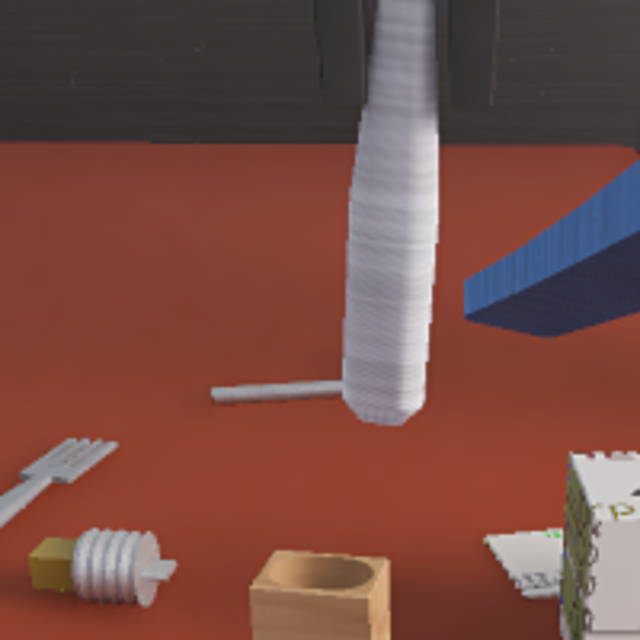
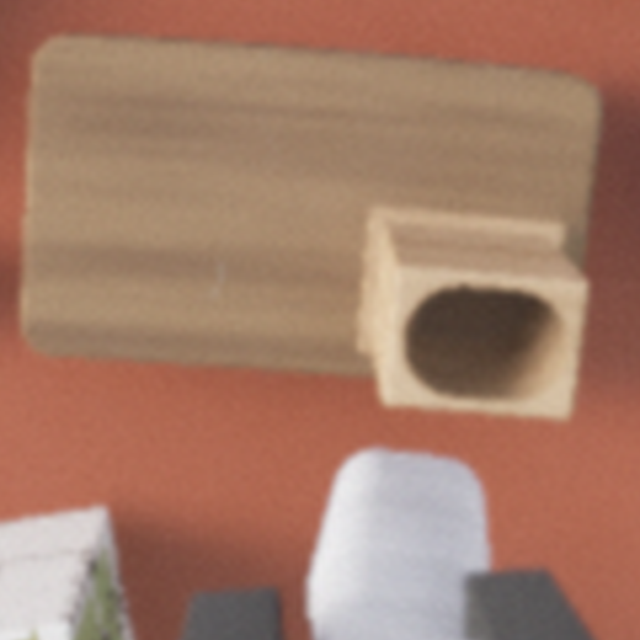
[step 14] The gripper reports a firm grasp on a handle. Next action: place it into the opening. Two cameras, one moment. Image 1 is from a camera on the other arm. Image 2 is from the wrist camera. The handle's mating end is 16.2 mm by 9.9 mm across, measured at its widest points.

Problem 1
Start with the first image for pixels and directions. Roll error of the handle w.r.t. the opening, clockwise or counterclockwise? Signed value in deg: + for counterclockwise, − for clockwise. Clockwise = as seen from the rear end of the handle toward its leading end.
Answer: -1.5

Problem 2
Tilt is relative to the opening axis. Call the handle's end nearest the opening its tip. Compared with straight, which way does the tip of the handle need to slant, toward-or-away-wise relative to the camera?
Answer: Toward the camera

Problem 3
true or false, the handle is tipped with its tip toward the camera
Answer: false

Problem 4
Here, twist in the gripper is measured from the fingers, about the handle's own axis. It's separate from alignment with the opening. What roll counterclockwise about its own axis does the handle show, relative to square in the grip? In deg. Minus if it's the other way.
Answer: -10.1

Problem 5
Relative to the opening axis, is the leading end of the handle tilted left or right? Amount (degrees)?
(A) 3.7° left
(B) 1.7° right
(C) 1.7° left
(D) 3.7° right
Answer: A

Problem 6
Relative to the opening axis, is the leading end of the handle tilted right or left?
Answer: Left

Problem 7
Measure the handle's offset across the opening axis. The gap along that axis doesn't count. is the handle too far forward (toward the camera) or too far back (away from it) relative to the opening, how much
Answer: too far back, 7.9 mm

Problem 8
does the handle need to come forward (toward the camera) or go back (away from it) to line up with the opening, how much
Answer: forward, 7.9 mm
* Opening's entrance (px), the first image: (320, 572)
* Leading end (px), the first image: (381, 417)
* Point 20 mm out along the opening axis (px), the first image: (317, 480)
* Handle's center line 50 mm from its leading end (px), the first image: (397, 155)
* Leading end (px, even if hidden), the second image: (409, 490)
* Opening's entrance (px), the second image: (485, 344)
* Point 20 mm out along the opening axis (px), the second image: (503, 383)
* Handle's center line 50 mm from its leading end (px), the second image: (399, 623)
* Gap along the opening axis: 29.9 mm
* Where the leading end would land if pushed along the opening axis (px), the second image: (395, 417)
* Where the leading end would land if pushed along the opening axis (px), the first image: (383, 554)

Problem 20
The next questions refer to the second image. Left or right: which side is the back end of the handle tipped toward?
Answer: Left

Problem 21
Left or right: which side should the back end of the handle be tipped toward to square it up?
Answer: Right
